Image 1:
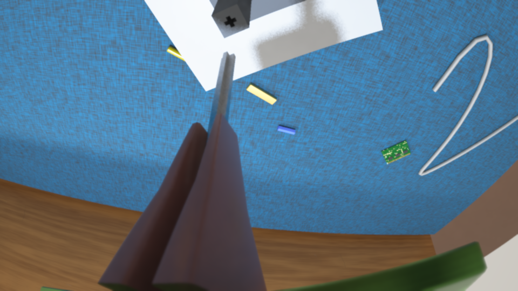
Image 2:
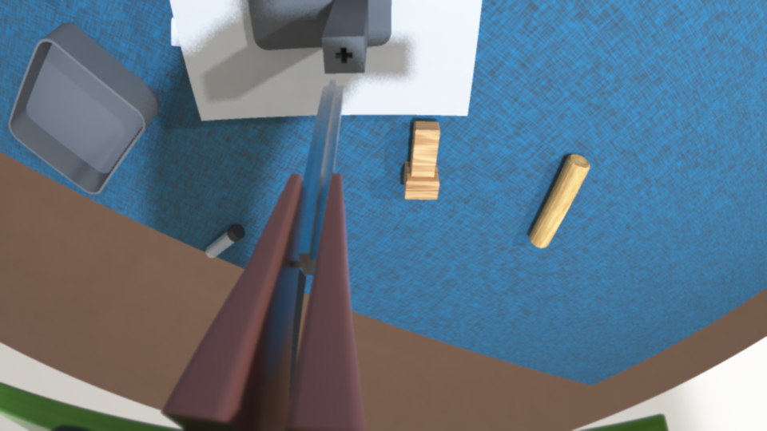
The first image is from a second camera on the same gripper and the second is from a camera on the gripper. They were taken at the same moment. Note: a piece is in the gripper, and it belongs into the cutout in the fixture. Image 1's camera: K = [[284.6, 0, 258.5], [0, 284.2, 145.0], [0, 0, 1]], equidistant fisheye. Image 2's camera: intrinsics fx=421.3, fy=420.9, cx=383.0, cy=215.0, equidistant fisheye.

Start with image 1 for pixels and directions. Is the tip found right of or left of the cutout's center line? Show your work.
Tip at [228, 57], cutout at [230, 21]
Gap along the axis ≈ 41.0 mm
Pushed straight in, it lands at [234, 28]
Its miss has a component of 5.0 px right
Scale that way ≈ 1.53 px/mm
Offset = 5.0 / 1.53 = 3.3 mm
So: Right
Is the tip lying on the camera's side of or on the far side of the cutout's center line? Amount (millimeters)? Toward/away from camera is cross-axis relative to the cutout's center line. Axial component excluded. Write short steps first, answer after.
Image 1: tip at [228, 57], cutout at [230, 21]
Image 2: tip at [333, 88], cutout at [343, 55]
Let g be the gap along the axis, d the offset away from image 1's camera, and s the offset to the right in image 1
s ≈ 3.3 mm
In image 1 it looks 19.1 mm out along the axis: 0.38 g + 0.93 d - 0.02 s = 19.1
In image 2 it looks 12.8 mm out along the axis: 0.42 g - 0.82 d - 0.38 s = 12.8
Solving: g = 41.0 mm, d = 3.9 mm
So: Far side, 3.9 mm
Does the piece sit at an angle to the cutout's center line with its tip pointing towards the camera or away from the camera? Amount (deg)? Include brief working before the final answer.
Tip at [228, 57]
30 mm back along its center line: [223, 91]
If it were straight, that would be at [222, 89]
The difference has a component of 1.9 px away from the camera
At about 1.78 px/mm, that's 1.9 / 1.78 = 1.1 mm
Its tail end leans asin(1.1 / 30) = 2° that way, so its tip points towards the camera
So: Towards, 2°
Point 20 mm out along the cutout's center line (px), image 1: [227, 33]
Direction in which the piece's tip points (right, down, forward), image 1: [0.00, -0.75, 0.66]
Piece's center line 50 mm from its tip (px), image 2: [319, 174]
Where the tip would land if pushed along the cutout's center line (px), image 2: [342, 45]
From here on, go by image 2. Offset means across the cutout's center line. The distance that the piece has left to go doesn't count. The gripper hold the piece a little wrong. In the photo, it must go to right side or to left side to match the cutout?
Right side
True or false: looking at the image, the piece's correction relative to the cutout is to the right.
True
